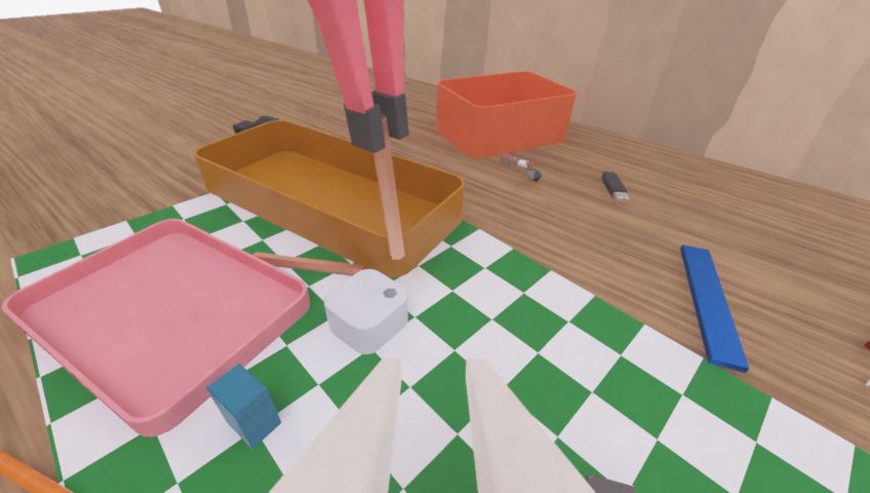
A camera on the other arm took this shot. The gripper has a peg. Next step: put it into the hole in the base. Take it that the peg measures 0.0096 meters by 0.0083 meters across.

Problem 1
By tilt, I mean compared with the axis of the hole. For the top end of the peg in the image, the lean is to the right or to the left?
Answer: left
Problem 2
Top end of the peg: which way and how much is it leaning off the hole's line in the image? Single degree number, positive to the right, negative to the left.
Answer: -5°
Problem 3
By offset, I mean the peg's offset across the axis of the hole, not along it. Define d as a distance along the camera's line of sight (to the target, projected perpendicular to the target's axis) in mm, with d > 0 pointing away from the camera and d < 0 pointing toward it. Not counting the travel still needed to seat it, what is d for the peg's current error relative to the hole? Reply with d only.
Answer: 5.8
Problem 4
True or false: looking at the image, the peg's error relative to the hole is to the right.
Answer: True
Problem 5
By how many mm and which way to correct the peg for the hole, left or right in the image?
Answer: 5.7 mm left
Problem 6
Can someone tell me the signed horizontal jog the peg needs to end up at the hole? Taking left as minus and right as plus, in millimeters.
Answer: -5.7 mm
